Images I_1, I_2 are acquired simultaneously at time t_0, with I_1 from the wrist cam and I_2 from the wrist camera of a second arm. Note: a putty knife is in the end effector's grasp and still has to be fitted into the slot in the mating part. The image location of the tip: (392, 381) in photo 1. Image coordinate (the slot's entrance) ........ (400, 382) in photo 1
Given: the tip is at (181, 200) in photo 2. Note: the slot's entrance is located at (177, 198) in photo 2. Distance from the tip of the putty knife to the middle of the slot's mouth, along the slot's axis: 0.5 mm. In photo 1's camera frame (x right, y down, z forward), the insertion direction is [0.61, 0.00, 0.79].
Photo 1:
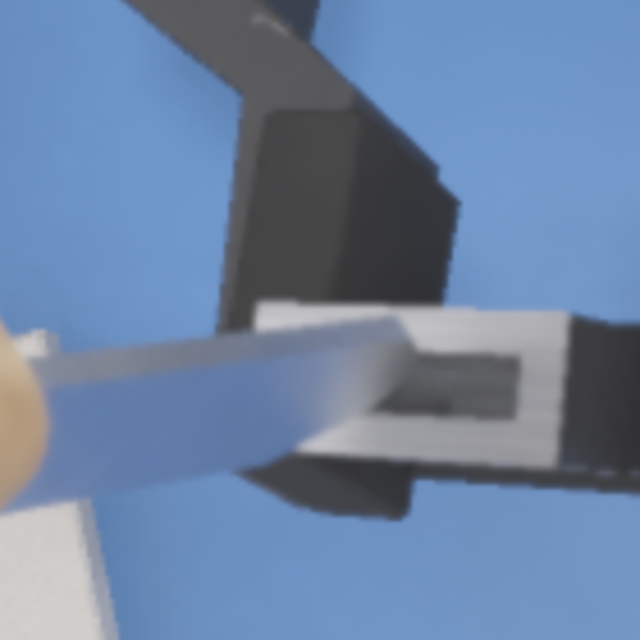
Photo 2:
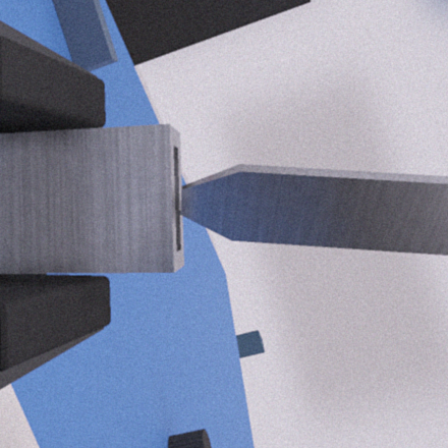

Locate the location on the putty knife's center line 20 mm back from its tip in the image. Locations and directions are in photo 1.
(221, 408)
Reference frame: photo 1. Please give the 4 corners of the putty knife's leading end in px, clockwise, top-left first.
(362, 397), (415, 353), (423, 365), (370, 409)
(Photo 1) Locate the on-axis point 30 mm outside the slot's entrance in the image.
(180, 351)
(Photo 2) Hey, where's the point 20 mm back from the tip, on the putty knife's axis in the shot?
(318, 209)
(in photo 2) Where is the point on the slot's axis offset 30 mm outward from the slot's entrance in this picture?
(393, 191)
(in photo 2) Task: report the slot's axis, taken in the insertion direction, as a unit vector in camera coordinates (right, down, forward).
[-0.98, 0.03, 0.19]
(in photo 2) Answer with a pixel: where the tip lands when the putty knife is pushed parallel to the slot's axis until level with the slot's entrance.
(177, 200)
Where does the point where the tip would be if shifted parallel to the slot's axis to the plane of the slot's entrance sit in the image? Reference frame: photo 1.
(395, 382)
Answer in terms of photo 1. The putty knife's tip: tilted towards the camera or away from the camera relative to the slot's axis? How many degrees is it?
5 degrees towards
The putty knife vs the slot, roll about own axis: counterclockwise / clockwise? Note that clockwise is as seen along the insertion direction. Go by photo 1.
counterclockwise
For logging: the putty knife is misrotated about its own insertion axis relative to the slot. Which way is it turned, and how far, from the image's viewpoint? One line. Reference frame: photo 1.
counterclockwise 39 degrees
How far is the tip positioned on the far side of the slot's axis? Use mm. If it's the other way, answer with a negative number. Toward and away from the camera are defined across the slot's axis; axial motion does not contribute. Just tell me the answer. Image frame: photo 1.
0.3
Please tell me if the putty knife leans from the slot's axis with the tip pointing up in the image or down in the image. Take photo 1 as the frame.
up
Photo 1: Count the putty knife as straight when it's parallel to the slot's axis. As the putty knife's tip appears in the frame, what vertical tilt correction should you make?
Tip tilted down
